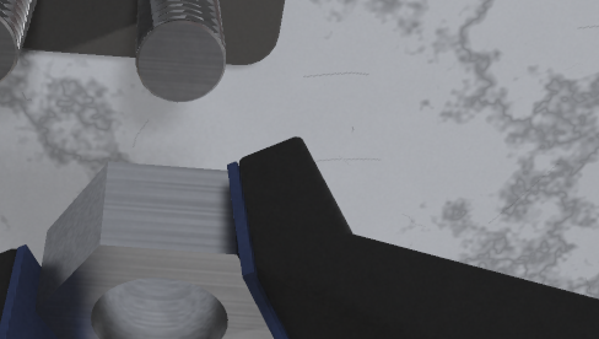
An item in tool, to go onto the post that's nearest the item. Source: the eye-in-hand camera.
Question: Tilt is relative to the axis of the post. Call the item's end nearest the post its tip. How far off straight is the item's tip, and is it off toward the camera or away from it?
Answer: 10°, toward the camera

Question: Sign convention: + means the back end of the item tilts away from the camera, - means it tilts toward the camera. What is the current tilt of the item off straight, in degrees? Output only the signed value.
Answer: +10

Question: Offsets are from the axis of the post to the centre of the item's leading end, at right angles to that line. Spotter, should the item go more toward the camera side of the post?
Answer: Yes

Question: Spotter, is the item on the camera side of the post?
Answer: No

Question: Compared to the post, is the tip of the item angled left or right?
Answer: Right.

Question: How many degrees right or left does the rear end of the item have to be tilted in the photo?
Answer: 2° right.

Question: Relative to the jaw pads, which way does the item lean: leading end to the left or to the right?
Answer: right

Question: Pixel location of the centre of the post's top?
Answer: (181, 63)

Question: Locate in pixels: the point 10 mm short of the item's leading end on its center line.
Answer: (160, 298)

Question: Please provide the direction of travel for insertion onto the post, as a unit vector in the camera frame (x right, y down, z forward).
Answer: [0.01, -0.57, 0.82]

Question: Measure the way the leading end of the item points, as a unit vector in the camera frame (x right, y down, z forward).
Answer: [0.03, -0.71, 0.71]

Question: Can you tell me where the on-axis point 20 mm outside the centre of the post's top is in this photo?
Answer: (183, 122)

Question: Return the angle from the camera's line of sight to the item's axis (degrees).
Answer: 47

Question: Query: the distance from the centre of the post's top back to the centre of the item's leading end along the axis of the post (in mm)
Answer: 45.8

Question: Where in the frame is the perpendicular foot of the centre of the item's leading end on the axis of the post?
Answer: (187, 222)

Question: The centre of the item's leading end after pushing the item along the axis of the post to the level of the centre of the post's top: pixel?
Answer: (162, 75)
